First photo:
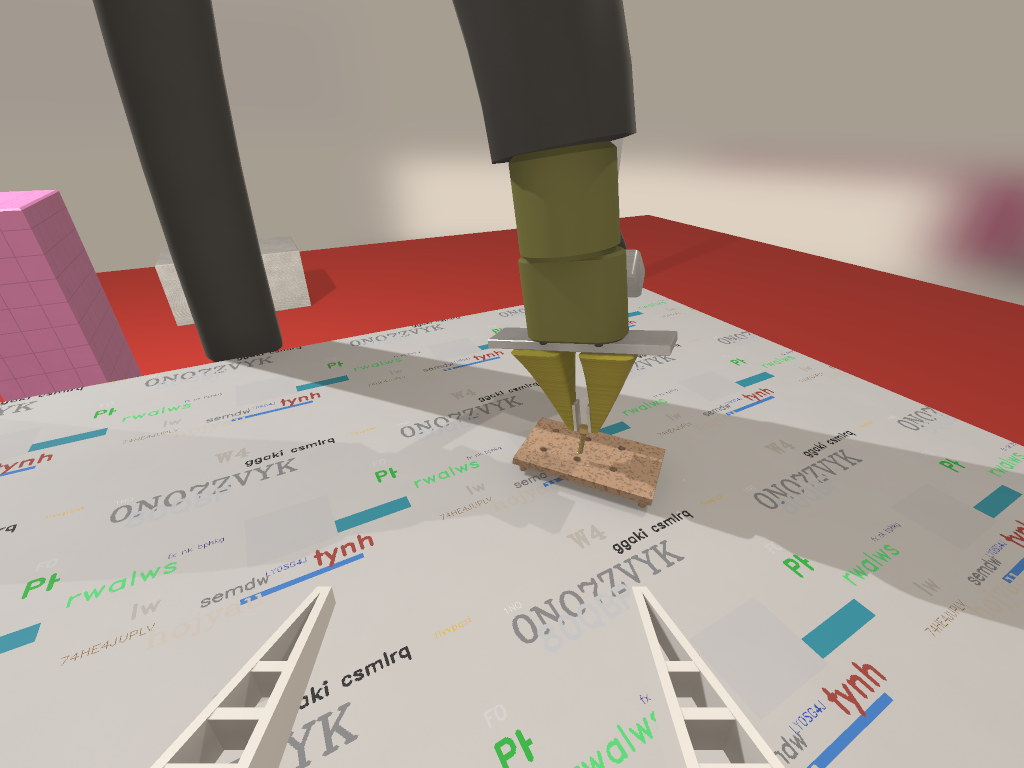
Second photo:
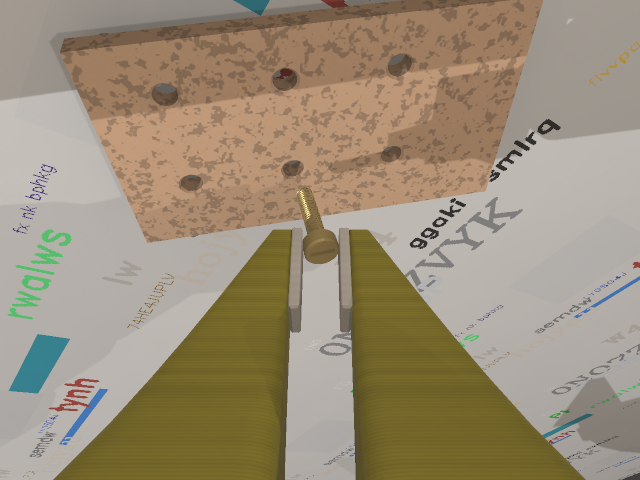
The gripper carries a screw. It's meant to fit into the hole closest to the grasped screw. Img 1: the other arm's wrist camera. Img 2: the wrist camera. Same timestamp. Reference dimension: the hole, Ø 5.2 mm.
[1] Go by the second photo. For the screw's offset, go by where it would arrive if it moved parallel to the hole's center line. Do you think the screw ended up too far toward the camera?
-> No

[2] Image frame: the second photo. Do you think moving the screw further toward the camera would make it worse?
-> No

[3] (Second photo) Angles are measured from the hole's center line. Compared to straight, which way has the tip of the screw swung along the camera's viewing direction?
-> Away from the camera

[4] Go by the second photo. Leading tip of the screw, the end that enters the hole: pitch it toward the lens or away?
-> Toward the lens

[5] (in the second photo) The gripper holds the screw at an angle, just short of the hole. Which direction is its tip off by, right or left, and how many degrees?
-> Left, 2.8 degrees

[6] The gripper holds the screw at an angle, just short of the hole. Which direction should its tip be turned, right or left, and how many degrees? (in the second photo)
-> Right, 2.8 degrees
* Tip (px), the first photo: (579, 452)
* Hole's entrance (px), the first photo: (577, 458)
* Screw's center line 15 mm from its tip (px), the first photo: (583, 433)
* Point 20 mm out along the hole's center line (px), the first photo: (580, 435)
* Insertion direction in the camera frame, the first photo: [-0.01, 0.86, 0.51]
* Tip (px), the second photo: (304, 193)
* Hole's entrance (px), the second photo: (293, 169)
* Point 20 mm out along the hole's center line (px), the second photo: (306, 230)
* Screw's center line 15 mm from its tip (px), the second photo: (317, 235)
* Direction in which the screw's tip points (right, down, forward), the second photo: [-0.21, -0.67, 0.72]
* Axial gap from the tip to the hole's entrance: 7.0 mm
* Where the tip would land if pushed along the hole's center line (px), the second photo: (299, 174)
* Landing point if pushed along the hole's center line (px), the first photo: (578, 460)

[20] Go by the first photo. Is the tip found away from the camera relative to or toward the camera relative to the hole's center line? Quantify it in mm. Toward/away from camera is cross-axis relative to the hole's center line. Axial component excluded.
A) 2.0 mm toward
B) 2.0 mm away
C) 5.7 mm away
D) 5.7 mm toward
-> A

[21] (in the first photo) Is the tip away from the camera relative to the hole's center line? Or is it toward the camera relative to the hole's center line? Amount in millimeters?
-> 2.0 mm toward
